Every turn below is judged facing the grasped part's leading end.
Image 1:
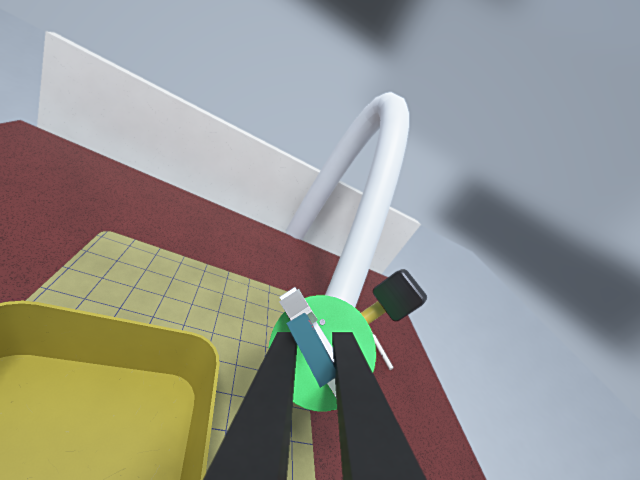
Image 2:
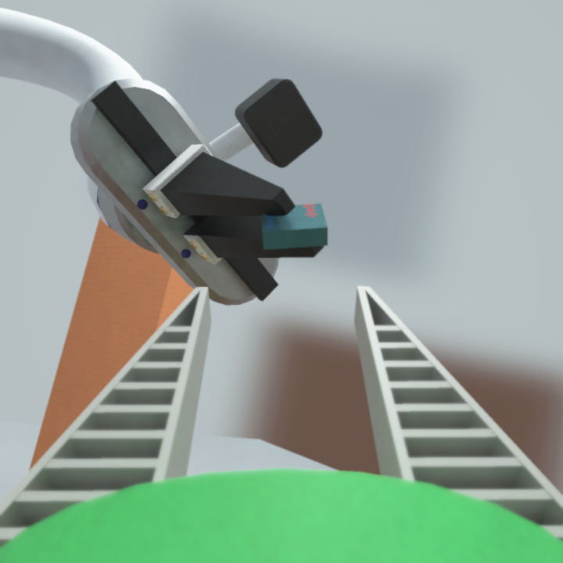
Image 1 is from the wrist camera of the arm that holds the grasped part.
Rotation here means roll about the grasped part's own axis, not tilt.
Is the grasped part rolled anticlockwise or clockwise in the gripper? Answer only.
clockwise
